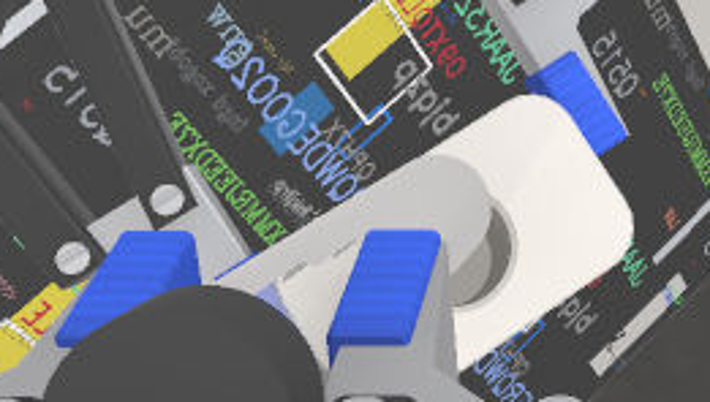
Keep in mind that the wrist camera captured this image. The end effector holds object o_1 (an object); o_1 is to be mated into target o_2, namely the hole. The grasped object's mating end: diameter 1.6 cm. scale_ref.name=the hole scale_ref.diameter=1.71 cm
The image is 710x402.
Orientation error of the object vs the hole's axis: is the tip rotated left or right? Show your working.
Tip at (438, 208)
50 mm back along its center line: (362, 272)
If it were straight, that would be at (449, 181)
The difference has a component of 83.1 px left
At about 8.8 px/mm, that's 83.1 / 8.8 = 9.4 mm
Its back end leans asin(9.4 / 50) = 11° that way, so its tip points right
So: Right
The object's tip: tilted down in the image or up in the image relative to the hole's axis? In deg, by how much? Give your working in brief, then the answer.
Tip at (438, 208)
50 mm back along its center line: (362, 272)
If it were straight, that would be at (449, 181)
The difference has a component of 90.7 px down in the image
At about 8.78 px/mm, that's 90.7 / 8.78 = 10.3 mm
Its back end leans asin(10.3 / 50) = 12° that way, so its tip points up in the image
So: 12 degrees up
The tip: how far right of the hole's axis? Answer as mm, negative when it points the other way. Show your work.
Tip at (438, 208), hole at (454, 248)
Gap along the axis ≈ 5.9 mm
Pushed straight in, it lands at (436, 210)
Its miss has a component of 18.5 px left
Scale that way ≈ 6.78 px/mm
Offset = 18.5 / 6.78 = 2.7 mm
So: -2.7
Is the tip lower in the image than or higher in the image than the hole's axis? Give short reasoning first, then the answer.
Tip at (438, 208), hole at (454, 248)
Gap along the axis ≈ 5.9 mm
Pushed straight in, it lands at (436, 210)
Its miss has a component of 37.7 px up in the image
Scale that way ≈ 6.79 px/mm
Offset = 37.7 / 6.79 = 5.6 mm
So: Higher
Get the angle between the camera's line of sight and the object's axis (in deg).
13
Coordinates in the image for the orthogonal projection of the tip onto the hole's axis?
(455, 246)
